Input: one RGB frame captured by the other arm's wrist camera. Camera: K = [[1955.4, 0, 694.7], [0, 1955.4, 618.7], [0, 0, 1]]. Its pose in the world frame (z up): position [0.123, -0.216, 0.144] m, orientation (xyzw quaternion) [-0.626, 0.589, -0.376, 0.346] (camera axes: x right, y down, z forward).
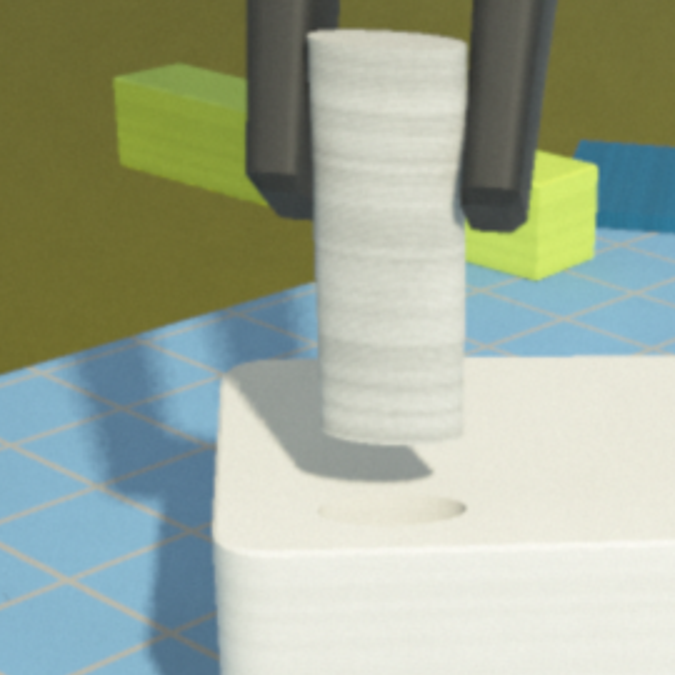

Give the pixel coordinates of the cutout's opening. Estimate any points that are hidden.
(392, 509)

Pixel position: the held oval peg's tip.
(392, 431)

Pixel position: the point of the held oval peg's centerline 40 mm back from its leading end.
(387, 102)

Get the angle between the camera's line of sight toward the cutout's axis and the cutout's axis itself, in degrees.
64 deg

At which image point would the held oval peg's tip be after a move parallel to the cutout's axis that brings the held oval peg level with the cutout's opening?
(392, 503)

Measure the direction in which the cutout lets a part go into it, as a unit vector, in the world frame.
[0.00, 0.00, -1.00]

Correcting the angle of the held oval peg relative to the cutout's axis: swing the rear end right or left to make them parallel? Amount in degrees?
0 deg

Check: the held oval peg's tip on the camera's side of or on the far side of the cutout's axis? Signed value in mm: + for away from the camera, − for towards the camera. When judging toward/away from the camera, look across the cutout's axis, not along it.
+2

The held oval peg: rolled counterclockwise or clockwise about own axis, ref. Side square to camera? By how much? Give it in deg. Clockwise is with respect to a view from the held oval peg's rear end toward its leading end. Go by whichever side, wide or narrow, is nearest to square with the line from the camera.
Clockwise, 9 deg

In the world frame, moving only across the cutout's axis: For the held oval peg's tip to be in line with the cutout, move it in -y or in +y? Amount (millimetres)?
0 mm

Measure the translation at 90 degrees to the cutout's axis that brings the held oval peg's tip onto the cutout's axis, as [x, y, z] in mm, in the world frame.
[-1.8, -0.3, 0.0]

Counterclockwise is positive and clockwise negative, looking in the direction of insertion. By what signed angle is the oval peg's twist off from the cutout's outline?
-12°

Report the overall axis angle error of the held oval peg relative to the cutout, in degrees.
0 deg
